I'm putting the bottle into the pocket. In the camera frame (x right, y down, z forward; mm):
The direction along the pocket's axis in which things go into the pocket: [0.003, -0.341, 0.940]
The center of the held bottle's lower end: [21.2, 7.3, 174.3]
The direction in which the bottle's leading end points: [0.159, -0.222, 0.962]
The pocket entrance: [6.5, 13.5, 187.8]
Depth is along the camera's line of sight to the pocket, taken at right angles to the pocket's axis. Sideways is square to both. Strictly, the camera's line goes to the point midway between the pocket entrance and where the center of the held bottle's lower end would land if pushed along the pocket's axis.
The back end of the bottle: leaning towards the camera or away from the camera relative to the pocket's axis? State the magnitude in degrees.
towards, 8 degrees

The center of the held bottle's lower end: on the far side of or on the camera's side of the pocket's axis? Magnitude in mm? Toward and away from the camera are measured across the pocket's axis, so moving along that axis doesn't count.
camera's side, 7.5 mm

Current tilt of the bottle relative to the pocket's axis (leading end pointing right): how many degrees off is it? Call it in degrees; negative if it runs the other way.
8

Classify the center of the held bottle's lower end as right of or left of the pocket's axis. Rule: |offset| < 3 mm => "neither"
right
